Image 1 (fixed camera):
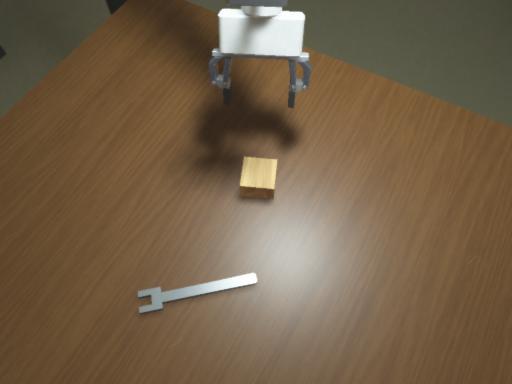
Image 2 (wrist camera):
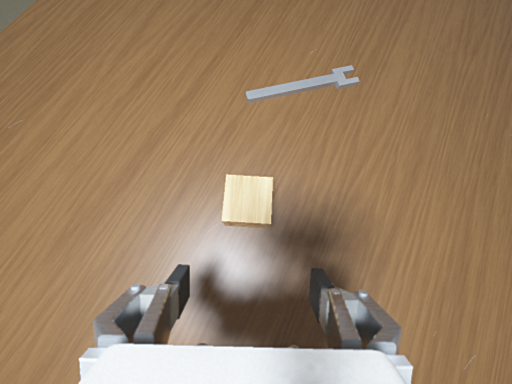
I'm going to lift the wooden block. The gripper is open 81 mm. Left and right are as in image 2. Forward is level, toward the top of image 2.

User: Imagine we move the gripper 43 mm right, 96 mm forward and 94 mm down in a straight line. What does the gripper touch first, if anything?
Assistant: The wooden block
